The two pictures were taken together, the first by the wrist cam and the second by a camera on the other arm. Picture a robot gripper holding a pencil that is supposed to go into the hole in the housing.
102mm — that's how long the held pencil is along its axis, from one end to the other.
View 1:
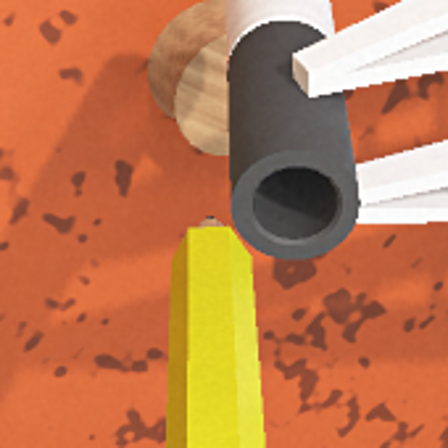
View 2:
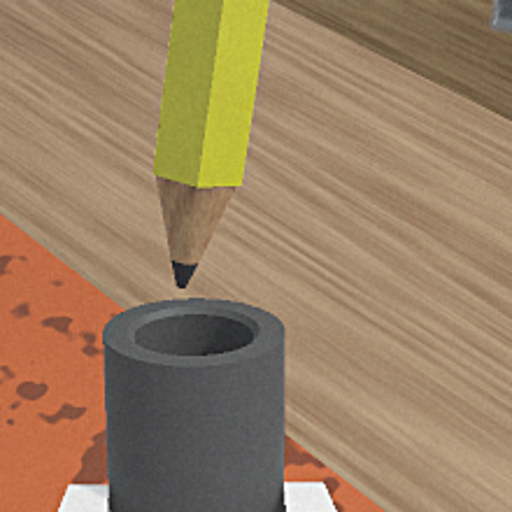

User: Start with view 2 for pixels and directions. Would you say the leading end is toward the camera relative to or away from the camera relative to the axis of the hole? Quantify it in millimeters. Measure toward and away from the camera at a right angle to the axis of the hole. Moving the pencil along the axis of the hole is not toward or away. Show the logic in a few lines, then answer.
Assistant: View 2: leading end at (181, 286), hole at (193, 330)
View 1: leading end at (210, 219), hole at (295, 206)
Let g be the gap along the axis, d the offset away from view 2's camera, and s the offset to the right in view 2
s ≈ -1.2 mm
In view 2 it looks 4.5 mm out along the axis: 0.93 g + 0.37 d = 4.5
In view 1 it looks -11.7 mm across the axis (right is positive): -1.0 d + 0.04 s = -11.7
Solving: g = 0.2 mm, d = 11.7 mm
Final answer: Away, 11.7 mm
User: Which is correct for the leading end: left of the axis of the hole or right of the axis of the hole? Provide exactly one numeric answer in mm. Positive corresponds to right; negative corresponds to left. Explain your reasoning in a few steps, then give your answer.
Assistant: Leading end at (181, 286), hole at (193, 330)
Gap along the axis ≈ 0.2 mm
Pushed straight in, it lands at (181, 288)
Its miss has a component of 11.8 px left
Scale that way ≈ 9.95 px/mm
Offset = 11.8 / 9.95 = 1.2 mm
Final answer: -1.2
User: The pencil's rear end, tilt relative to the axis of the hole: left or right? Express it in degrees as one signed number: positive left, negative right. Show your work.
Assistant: Leading end at (181, 286)
20 mm back along its center line: (207, 101)
If it were straight, that would be at (178, 99)
The difference has a component of 28.9 px right
At about 9.98 px/mm, that's 28.9 / 9.98 = 2.9 mm
Its rear end leans asin(2.9 / 20) = 8° that way, so its leading end points left
Final answer: -8
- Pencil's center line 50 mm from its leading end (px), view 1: (214, 407)
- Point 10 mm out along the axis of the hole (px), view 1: (299, 246)
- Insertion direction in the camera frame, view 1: [0.02, -0.57, 0.82]
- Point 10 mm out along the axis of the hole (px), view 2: (192, 231)
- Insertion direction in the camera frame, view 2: [0.02, 0.96, 0.29]
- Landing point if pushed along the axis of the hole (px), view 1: (210, 218)
